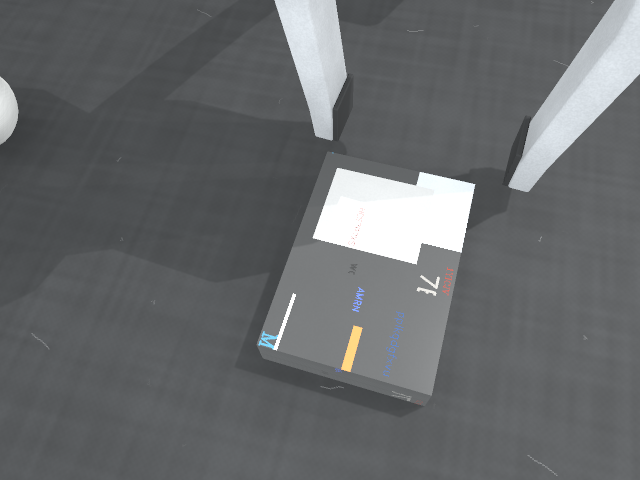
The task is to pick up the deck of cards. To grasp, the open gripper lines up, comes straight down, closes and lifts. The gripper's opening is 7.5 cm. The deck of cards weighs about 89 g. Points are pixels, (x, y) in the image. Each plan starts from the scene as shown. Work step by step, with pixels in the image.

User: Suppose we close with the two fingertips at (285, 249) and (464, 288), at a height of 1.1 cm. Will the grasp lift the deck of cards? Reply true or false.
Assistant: Way in: clear.
The fingers overlap it by 0.8 cm from their tips.
Width at the pads: 6.5 cm
Once gripped, the pads press on it head-on.
Weight: about 89 g
Center of mass: (372, 268), 0.0 cm horizontally from the middle of where it's gripped
The pads can hold that.
Answer: true

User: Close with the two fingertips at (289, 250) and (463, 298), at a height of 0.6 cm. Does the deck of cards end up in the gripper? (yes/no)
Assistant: Way in: clear.
The fingers overlap it by 1.3 cm from their tips.
Width at the pads: 6.5 cm
Once gripped, the pads press on it head-on.
Weight: about 89 g
Center of mass: (372, 268), 0.1 cm horizontally from the middle of where it's gripped
The pads can hold that.
Answer: yes

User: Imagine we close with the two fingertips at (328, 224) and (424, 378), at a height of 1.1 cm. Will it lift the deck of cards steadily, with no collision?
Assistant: Way in: a finger hits the deck of cards at (303, 222).
Answer: No.
